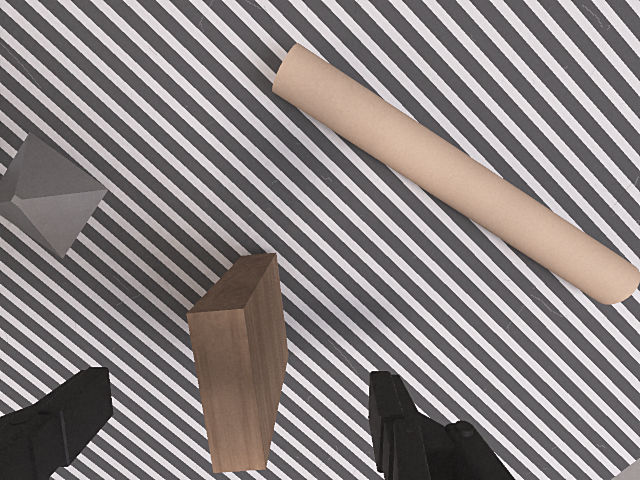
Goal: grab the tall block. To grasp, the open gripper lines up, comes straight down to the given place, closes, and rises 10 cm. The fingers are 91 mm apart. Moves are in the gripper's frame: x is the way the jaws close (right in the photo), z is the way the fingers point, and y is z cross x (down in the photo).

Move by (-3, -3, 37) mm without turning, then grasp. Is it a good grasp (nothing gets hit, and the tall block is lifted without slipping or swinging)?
Yes

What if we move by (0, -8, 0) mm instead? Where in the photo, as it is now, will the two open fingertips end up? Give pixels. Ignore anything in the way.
(109, 371) and (369, 374)

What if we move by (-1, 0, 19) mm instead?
(134, 364) and (360, 367)

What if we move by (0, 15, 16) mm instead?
(137, 401) and (363, 404)

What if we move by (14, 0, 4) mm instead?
(157, 384) and (407, 388)
